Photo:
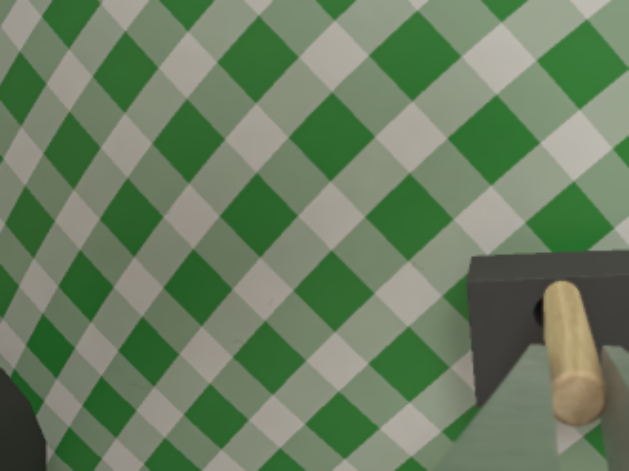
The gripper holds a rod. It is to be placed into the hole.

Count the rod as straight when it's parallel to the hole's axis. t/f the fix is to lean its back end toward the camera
false
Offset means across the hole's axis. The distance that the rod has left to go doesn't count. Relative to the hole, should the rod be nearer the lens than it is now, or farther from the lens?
Farther
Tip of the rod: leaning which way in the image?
Right
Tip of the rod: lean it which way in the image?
Left
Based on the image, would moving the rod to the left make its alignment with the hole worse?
No
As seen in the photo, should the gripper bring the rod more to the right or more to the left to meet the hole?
It should bring it more to the left.
